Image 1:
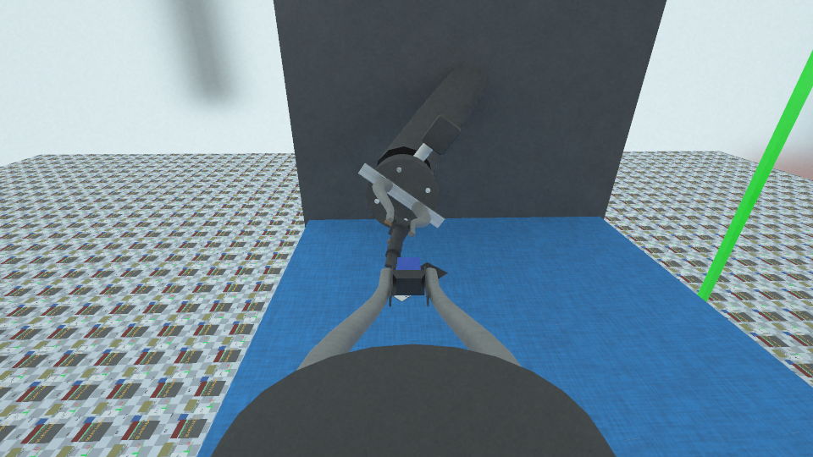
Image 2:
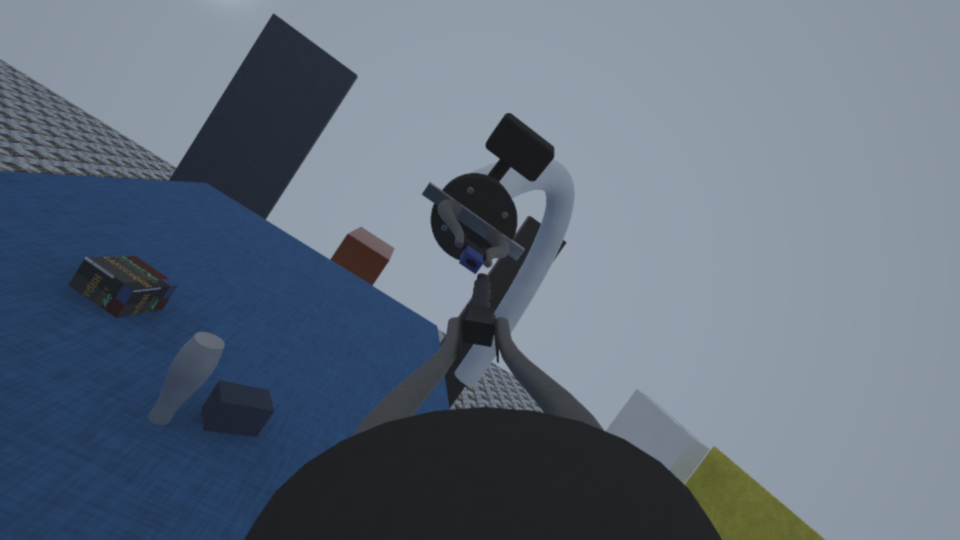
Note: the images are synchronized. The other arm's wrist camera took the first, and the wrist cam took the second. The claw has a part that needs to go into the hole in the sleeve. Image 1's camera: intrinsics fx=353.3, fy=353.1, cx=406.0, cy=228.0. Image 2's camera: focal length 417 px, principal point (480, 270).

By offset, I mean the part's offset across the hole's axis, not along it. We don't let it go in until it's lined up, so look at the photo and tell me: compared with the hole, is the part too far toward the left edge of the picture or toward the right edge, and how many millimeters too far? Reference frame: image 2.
Toward the right edge, 6 mm
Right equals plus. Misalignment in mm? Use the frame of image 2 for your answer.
6 mm
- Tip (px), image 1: (390, 267)
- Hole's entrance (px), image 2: (471, 263)
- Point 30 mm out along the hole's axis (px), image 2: (470, 281)
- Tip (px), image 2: (482, 275)
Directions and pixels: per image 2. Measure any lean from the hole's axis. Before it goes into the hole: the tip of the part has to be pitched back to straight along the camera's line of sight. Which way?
Toward the lens
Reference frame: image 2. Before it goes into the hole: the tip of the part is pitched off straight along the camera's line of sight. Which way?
Away from the lens
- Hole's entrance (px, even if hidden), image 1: (408, 264)
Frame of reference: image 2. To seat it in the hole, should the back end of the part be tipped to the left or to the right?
right
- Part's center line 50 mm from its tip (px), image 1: (397, 236)
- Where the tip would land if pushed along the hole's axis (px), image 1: (390, 267)
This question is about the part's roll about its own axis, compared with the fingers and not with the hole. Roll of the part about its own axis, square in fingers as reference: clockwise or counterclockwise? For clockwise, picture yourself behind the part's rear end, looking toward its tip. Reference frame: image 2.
Clockwise
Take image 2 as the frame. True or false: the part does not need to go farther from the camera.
True
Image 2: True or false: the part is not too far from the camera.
False
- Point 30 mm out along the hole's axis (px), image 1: (408, 244)
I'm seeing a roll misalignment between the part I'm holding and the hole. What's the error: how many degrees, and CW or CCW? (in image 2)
26° CCW
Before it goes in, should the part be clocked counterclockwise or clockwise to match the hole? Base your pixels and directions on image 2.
clockwise
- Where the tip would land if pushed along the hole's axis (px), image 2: (482, 275)
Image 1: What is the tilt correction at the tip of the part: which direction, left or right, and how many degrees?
Right, 3°
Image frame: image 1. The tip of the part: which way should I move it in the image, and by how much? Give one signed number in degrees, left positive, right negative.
-3°
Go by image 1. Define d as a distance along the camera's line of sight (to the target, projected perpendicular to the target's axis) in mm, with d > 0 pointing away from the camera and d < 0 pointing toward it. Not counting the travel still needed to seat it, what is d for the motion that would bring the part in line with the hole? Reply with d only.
-2
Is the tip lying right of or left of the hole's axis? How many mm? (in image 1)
Left, 9 mm
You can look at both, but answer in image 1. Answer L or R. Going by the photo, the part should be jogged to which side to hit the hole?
R
